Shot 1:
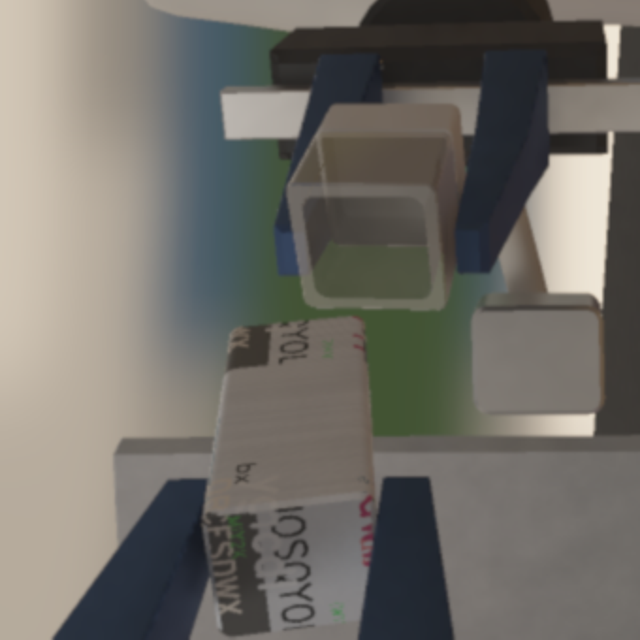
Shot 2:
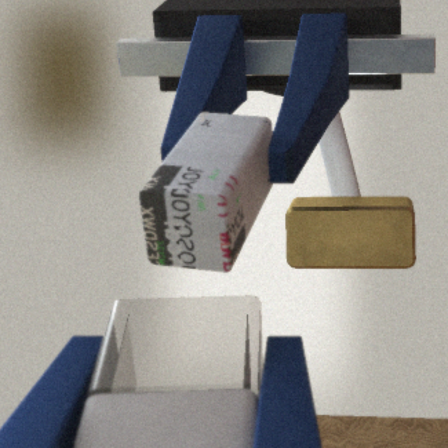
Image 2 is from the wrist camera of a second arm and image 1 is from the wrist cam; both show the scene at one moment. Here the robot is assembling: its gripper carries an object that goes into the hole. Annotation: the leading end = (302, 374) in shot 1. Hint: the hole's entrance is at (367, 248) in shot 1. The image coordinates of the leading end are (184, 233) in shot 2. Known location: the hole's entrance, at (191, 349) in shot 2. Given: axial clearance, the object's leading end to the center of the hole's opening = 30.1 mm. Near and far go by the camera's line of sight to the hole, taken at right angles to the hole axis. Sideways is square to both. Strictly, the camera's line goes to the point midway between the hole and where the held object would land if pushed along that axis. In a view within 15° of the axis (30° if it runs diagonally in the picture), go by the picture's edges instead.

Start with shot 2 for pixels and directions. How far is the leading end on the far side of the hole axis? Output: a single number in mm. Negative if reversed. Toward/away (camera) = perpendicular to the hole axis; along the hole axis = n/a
-2.3
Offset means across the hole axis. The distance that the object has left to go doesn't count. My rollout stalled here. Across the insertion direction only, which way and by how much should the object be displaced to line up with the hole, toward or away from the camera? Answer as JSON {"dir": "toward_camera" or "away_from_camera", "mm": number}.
{"dir": "away_from_camera", "mm": 2.3}
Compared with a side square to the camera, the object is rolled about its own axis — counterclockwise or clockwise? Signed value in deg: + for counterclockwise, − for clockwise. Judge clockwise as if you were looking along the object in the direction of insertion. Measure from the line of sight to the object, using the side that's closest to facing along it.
-32
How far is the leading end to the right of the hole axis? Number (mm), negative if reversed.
-4.9
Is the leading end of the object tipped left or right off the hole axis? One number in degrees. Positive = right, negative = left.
-15
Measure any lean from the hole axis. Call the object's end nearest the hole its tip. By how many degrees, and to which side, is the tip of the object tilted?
15° to the left
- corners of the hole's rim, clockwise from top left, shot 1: (300, 196), (422, 196), (433, 299), (316, 297)
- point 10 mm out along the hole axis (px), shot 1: (355, 282)
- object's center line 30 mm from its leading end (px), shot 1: (297, 515)
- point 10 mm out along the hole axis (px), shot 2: (196, 310)
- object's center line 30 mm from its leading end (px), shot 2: (227, 164)
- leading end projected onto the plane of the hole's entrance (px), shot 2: (166, 338)
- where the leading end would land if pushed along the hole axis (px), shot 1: (346, 263)
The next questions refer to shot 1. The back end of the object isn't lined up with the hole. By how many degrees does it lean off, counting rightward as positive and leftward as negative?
+12°
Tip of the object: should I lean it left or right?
Right.
